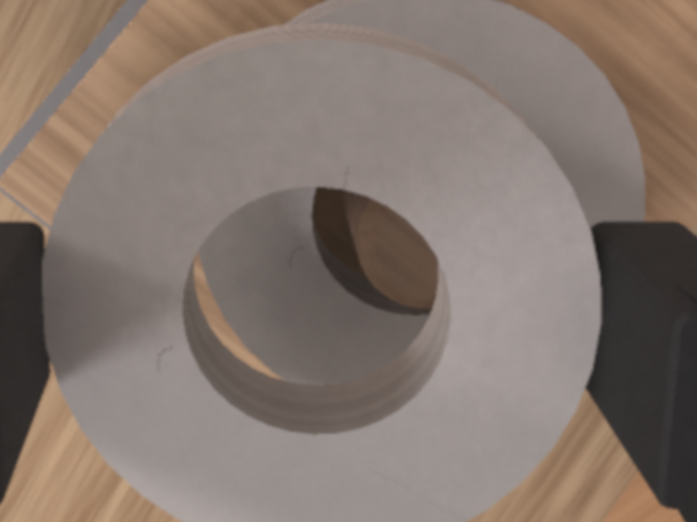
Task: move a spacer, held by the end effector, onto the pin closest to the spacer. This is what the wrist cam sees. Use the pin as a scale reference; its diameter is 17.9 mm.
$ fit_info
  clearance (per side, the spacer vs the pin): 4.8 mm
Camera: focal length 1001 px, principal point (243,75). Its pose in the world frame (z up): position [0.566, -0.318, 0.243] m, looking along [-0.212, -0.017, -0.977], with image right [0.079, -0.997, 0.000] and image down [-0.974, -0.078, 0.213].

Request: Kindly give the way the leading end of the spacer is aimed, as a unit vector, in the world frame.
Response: [0.01, -0.07, -1.00]
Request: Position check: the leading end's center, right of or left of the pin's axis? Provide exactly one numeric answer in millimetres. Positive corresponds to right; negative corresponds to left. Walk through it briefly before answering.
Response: Leading end at (315,274), pin at (434,245)
Gap along the axis ≈ 5.1 mm
Pushed straight on, it lands at (312,256)
Its miss has a component of 119.6 px left
Scale that way ≈ 8.52 px/mm
Offset = 119.6 / 8.52 = 14.0 mm
=> -14.0
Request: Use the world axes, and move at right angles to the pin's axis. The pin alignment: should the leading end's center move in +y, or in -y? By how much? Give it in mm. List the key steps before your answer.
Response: Move right ≈ 14.0 mm, along [0.39, -0.92, 0.00]
Move away from the camera ≈ 3.3 mm, along [-0.92, -0.39, 0.00]
y: 14.0 × -0.92 + 3.3 × -0.39 = -14.2 mm
=> -y, 14.2 mm
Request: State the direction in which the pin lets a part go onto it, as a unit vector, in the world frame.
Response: [0.00, 0.00, -1.00]
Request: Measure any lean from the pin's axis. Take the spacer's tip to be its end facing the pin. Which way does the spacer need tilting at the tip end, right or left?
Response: Left
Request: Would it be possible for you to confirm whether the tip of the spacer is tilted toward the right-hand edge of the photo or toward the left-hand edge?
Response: It is tilted toward the right-hand edge.
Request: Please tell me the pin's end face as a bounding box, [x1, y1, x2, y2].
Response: [375, 189, 493, 300]
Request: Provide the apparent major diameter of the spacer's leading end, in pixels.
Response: 510 px
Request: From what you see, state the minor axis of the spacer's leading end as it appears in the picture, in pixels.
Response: 473 px
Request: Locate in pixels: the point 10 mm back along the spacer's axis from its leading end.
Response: (315,313)
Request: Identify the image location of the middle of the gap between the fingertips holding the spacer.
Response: (314,302)
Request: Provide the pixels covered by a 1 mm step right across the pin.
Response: 8.6
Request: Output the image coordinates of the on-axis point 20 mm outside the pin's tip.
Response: (472,323)
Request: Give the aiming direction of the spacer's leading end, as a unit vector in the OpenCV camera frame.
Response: [0.07, -0.22, 0.97]
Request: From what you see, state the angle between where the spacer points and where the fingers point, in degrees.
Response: 4°
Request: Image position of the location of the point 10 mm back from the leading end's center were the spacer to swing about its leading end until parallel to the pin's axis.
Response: (322,313)
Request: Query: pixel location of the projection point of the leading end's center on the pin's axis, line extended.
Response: (443,263)
